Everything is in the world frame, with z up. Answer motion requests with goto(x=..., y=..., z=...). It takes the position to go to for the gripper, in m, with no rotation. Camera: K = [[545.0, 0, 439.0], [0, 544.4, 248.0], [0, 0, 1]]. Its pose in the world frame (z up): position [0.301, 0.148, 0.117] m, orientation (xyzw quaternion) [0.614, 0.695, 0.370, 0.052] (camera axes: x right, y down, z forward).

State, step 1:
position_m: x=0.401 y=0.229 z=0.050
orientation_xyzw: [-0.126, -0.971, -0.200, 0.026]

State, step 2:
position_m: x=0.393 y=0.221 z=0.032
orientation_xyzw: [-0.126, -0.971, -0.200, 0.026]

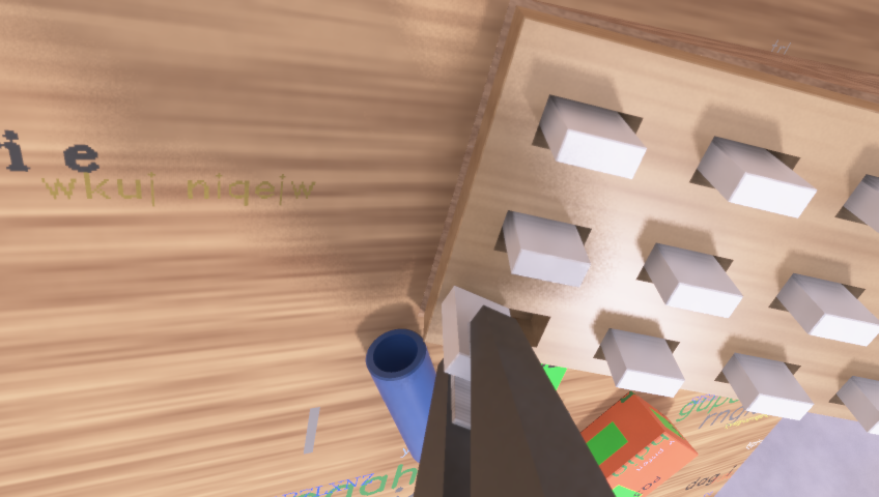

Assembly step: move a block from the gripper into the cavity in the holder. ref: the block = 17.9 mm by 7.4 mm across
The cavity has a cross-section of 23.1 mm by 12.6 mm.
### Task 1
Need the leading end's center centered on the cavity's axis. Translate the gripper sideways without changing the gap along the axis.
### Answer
goto(x=0.399, y=0.232, z=0.037)
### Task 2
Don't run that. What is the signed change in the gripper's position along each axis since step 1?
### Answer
x=-0.008 y=-0.008 z=-0.018
